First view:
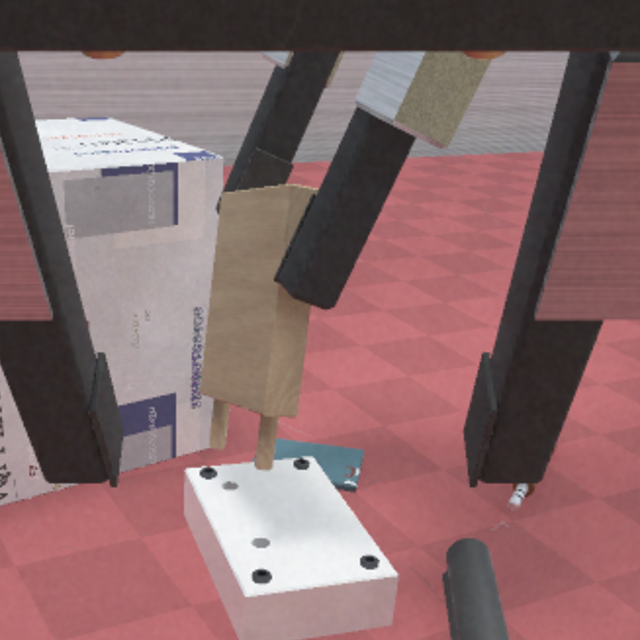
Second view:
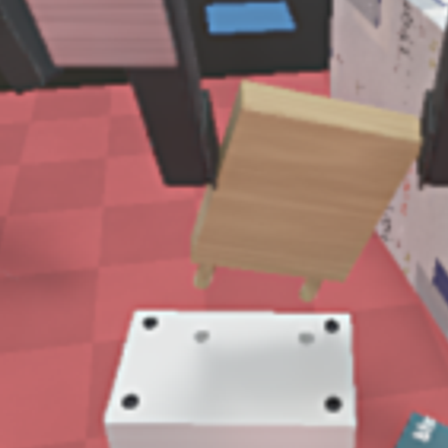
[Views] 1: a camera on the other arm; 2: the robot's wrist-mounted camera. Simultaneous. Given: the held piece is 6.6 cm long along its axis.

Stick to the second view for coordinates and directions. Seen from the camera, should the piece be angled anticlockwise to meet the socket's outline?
No
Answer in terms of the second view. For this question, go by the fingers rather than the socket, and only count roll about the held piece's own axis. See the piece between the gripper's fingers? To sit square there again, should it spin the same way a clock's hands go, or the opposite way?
It should spin the same way as a clock's hands, by 5°.
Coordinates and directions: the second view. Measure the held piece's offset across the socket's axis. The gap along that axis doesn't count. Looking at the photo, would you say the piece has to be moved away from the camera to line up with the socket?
No
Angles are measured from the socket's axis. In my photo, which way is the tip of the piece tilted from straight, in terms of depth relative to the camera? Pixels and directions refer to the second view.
Away from the camera
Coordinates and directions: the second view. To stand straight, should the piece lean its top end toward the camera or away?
away
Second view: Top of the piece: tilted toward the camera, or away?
Toward
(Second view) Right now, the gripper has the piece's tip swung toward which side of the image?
Left
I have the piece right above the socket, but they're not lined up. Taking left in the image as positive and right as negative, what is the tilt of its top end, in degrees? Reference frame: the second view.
-16°
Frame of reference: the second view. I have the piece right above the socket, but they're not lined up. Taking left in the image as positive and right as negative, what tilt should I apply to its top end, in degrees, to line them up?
16°
